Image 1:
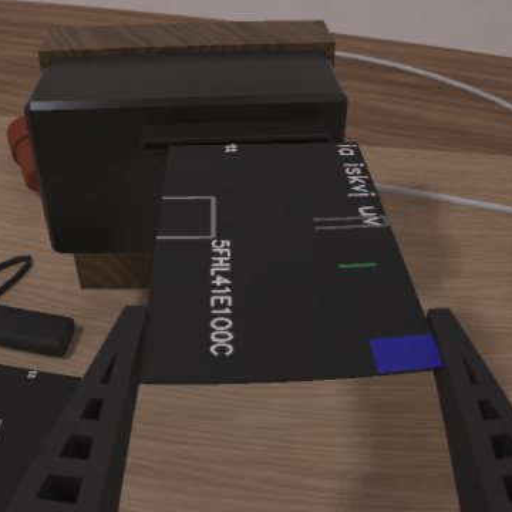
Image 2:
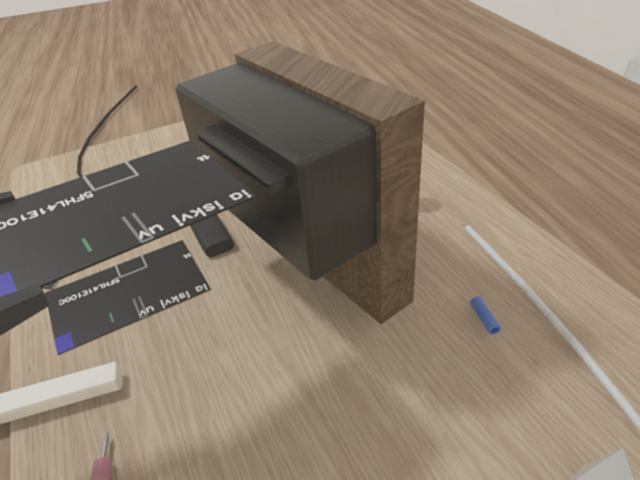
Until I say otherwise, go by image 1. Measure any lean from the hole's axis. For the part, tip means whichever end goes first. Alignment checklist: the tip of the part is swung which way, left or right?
right
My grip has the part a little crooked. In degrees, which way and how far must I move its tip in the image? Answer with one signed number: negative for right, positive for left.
1.5°
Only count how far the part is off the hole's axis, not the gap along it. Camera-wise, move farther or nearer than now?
Farther
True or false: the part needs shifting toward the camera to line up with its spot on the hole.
False
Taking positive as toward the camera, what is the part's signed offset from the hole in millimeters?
+3 mm
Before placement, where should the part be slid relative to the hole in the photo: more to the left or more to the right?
It should be slid more to the left.
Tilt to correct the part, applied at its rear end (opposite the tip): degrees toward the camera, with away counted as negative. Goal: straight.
-2.8°
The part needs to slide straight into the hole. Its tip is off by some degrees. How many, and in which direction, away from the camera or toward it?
2.8 degrees, away from the camera.
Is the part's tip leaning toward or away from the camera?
It's leaning away from the camera.
